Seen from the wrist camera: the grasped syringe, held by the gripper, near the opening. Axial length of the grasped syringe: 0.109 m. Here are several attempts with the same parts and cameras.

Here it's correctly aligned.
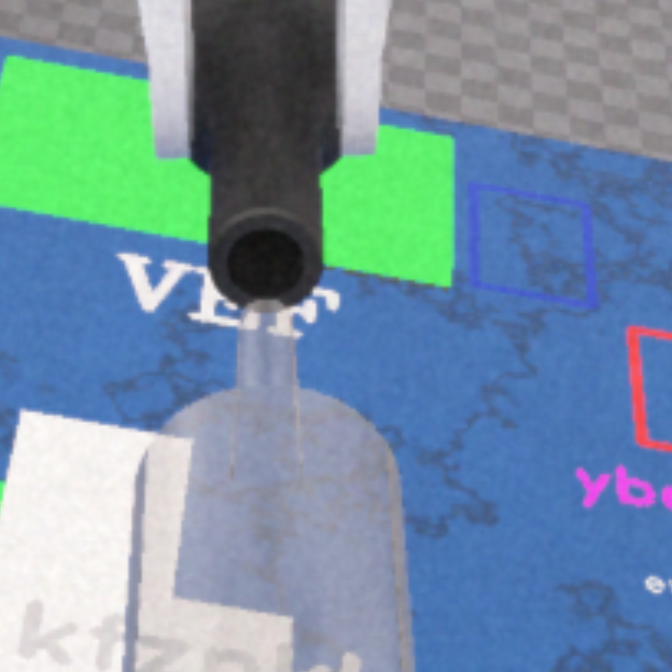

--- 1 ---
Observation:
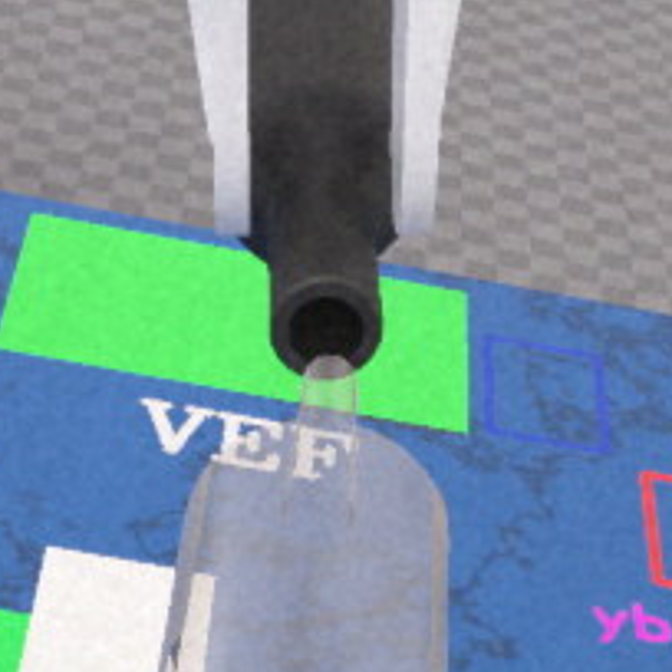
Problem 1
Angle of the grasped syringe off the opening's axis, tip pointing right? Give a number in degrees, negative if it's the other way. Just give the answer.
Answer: 4.1
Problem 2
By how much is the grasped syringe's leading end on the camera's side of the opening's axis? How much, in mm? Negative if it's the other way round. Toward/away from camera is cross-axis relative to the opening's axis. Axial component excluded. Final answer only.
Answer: 0
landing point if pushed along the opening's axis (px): (328, 328)
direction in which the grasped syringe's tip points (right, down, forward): [0.10, -0.67, 0.74]

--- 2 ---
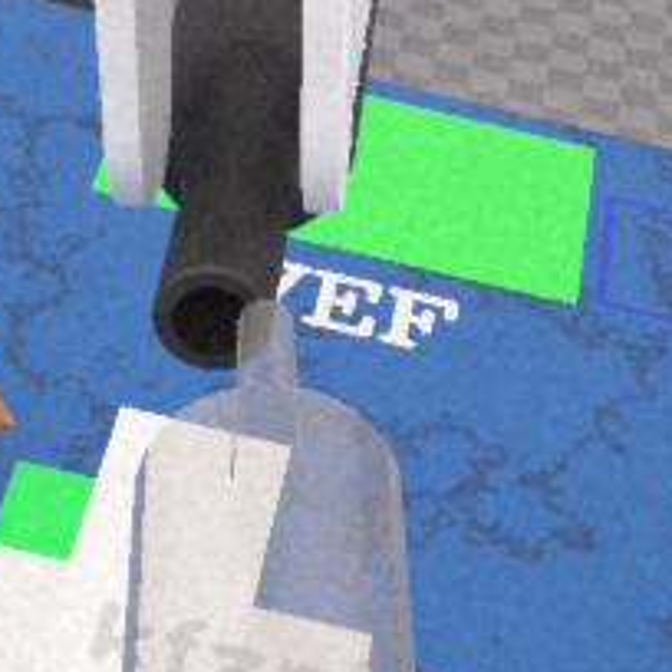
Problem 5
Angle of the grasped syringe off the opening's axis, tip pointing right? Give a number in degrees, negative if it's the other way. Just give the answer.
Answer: -5.7
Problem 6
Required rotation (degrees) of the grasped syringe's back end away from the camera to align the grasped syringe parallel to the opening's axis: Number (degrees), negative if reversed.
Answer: 1.6
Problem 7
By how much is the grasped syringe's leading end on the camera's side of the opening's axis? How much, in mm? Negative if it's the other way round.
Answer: 2
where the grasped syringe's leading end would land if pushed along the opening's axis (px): (267, 315)
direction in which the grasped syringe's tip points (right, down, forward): [0.02, -0.72, 0.69]

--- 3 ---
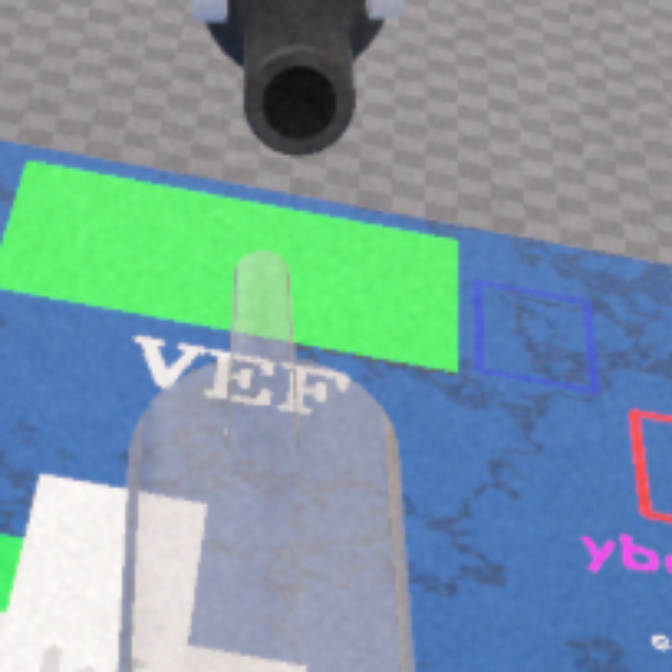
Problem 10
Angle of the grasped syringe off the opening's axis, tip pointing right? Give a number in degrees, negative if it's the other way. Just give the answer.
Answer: -0.1
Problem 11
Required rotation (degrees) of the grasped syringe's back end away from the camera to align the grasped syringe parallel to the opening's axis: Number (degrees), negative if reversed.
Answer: -9.0
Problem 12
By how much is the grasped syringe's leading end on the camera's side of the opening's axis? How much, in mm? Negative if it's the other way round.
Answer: -3
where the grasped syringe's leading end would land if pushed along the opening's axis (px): (261, 137)
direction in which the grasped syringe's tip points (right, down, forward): [0.02, -0.77, 0.64]

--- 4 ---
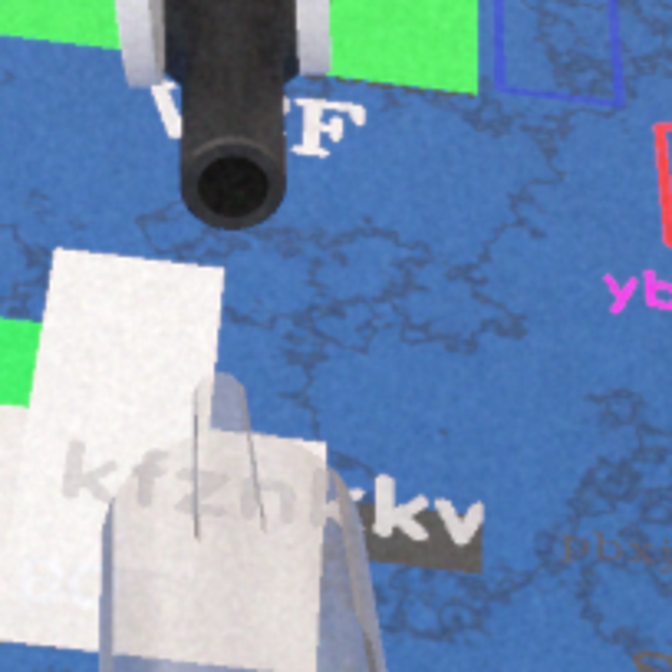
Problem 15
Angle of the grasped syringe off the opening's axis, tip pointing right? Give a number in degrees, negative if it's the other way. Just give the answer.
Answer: -2.5
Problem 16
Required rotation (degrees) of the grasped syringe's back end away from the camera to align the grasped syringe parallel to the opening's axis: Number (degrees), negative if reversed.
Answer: 11.5
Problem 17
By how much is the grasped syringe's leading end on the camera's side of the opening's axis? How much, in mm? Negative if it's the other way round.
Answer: 0
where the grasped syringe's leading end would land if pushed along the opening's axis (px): (220, 183)
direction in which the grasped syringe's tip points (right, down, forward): [-0.03, -0.65, 0.76]

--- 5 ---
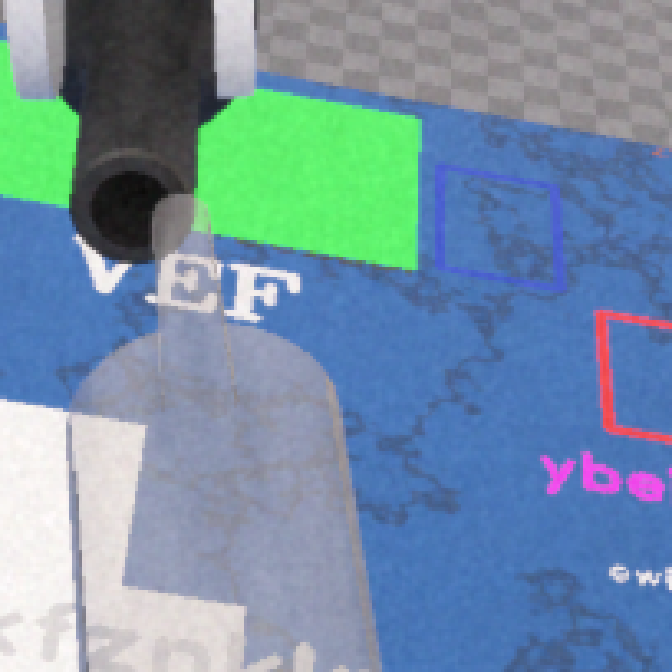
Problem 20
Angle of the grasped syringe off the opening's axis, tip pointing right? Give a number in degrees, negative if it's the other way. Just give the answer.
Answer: -5.9
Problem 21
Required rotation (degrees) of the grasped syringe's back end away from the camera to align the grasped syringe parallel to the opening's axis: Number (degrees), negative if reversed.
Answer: -8.3
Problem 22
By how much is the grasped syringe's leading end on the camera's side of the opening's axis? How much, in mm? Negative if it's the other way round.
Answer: 0
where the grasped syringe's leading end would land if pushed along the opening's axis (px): (180, 210)
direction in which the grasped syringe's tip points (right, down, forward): [-0.07, -0.82, 0.57]

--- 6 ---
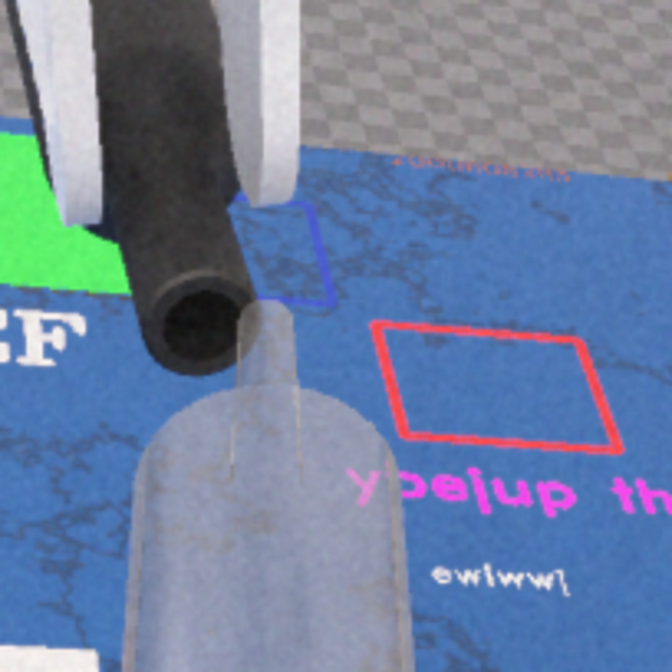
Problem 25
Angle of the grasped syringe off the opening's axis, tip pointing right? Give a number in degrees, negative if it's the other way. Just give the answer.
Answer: 9.9
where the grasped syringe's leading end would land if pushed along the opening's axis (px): (264, 319)
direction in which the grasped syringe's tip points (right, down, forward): [0.02, -0.72, 0.69]

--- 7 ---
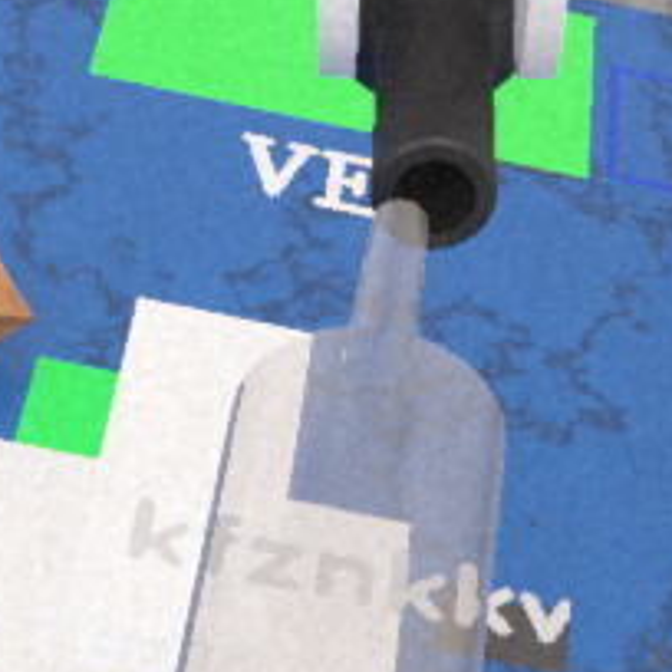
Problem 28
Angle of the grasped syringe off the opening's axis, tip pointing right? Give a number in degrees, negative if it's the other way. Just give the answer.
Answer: 5.0
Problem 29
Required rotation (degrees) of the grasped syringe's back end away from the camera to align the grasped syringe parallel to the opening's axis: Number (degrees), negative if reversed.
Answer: -4.8
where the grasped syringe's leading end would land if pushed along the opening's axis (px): (401, 197)
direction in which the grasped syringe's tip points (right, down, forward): [0.16, -0.81, 0.57]
